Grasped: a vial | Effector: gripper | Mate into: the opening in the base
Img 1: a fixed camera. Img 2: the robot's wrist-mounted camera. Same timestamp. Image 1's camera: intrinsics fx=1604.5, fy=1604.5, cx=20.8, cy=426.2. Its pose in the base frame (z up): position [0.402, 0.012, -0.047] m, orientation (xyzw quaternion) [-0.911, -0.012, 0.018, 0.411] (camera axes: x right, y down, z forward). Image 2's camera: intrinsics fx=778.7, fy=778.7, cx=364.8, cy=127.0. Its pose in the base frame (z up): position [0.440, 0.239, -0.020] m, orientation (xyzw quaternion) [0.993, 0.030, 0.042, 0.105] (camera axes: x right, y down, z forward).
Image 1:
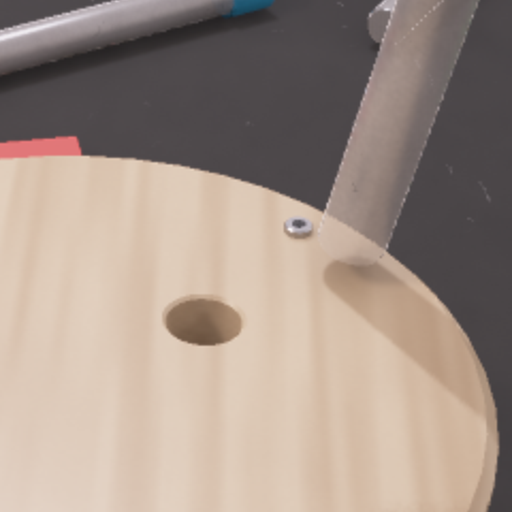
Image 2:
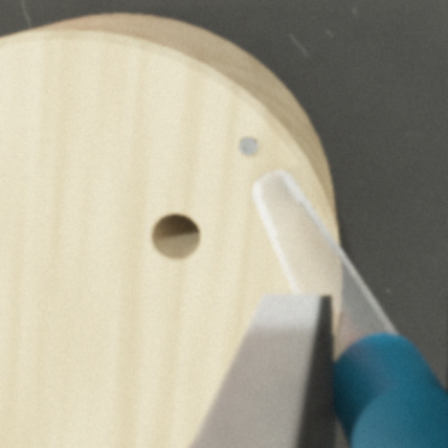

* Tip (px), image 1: (349, 247)
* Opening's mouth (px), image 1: (204, 319)
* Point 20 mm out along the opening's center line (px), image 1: (212, 190)
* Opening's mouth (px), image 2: (176, 237)
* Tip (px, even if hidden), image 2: (274, 191)
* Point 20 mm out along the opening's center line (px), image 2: (158, 275)
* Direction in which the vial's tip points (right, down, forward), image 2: [-0.26, -0.20, 0.95]
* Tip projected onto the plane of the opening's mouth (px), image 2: (275, 186)
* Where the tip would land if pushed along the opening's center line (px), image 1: (347, 266)
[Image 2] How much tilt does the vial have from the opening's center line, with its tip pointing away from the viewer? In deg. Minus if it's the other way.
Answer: 3.9
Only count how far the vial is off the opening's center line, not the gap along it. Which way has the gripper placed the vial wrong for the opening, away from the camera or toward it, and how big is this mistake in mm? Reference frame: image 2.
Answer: Toward the camera, 16.6 mm.
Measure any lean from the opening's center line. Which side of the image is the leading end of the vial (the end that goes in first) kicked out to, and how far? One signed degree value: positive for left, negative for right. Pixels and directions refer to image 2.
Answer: 9.8°
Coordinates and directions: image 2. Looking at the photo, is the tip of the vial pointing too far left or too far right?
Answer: It's pointing too far left.
